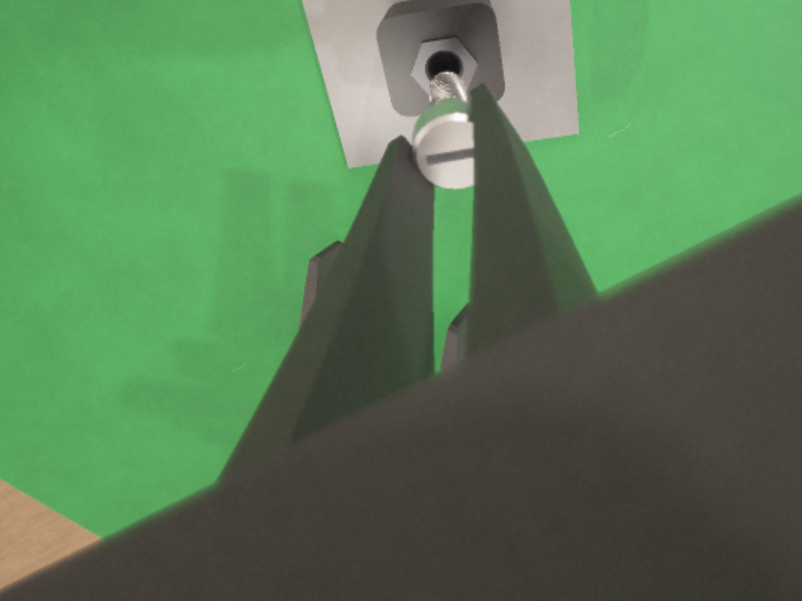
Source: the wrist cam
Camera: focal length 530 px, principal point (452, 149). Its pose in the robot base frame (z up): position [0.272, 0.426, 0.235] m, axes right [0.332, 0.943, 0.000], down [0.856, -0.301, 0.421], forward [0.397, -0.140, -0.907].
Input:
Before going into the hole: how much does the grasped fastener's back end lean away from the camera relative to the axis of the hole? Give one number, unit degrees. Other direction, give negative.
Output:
+4
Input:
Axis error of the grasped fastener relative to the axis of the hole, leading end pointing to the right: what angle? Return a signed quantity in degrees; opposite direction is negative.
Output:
-4
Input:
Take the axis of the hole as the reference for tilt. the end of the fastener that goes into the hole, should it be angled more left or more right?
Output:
right
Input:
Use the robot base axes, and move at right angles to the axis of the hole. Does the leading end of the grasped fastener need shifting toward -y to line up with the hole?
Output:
yes
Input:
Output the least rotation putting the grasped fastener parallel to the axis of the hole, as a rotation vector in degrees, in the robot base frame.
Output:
[2, -5, 0]
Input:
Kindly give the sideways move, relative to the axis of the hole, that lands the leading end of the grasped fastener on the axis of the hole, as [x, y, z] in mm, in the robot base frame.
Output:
[0.5, -1.5, 0.0]
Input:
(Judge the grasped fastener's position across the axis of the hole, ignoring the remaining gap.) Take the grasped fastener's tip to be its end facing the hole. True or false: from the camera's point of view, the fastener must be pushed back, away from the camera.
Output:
True
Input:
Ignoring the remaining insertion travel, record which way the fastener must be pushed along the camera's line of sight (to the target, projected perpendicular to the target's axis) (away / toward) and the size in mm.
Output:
Away, 1.0 mm
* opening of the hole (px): (444, 69)
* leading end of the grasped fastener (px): (446, 87)
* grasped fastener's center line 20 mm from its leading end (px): (450, 112)
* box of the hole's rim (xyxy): [427, 53, 460, 84]
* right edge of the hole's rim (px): (460, 69)
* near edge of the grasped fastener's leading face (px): (447, 71)
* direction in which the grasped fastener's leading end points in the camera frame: [-0.06, -0.48, 0.88]
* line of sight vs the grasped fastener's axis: 22°
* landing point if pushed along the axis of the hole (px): (447, 66)
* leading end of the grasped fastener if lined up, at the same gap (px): (443, 90)
